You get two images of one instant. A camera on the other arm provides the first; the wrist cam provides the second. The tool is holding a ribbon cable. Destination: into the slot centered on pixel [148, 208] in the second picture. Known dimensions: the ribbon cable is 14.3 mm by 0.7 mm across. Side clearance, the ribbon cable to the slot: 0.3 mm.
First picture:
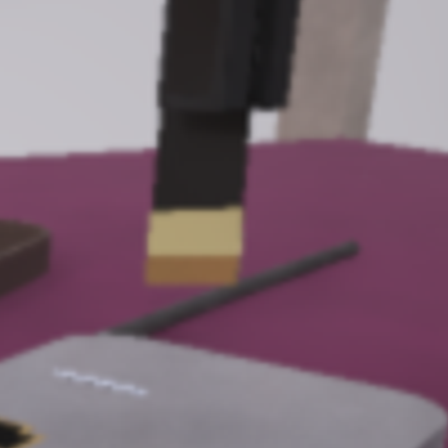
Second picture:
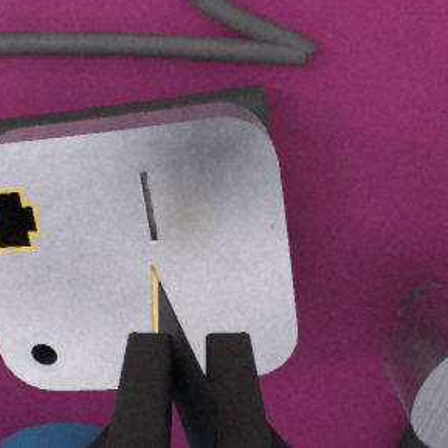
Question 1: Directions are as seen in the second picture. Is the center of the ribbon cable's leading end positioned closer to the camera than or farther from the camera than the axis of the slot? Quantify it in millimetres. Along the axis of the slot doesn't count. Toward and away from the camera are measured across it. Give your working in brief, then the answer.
The second picture: tip at (152, 302), slot at (148, 208)
The first picture: tip at (189, 284), slot at (97, 382)
Let g be the gap along the axis, d the offset away from the second picture's camera, and s the offset to the right in the second picture
s ≈ 5.1 mm
In the second picture it looks 16.4 mm out along the axis: 0.35 g + 0.93 d - 0.06 s = 16.4
In the first picture it looks 14.5 mm out along the axis: 0.95 g - 0.23 d + 0.19 s = 14.5
Solving: g = 17.0 mm, d = 11.6 mm
=> 11.6 mm farther

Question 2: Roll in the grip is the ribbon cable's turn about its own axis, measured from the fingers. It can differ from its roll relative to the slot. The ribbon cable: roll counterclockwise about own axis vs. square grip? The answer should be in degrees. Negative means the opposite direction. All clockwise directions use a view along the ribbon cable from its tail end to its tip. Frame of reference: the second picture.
1

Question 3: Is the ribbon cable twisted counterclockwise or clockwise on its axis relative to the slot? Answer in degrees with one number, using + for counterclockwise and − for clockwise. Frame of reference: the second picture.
-8

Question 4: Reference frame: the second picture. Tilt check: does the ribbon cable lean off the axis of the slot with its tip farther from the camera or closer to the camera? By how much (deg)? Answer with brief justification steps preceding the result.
Tip at (152, 302)
30 mm back along its center line: (180, 374)
If it were straight, that would be at (131, 405)
The difference has a component of 36.7 px closer to the camera
At about 5.68 px/mm, that's 36.7 / 5.68 = 6.5 mm
Its tail end leans asin(6.5 / 30) = 13° that way, so its tip points farther from the camera
=> 13 deg farther
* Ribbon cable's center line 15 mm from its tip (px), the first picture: (199, 174)
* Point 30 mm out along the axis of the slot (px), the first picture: (115, 179)
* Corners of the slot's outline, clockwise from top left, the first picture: (52, 373), (57, 371), (145, 392), (141, 394)
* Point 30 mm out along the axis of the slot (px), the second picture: (128, 273)
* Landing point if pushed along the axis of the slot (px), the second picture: (160, 263)
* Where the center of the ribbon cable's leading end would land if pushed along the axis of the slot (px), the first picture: (176, 400)
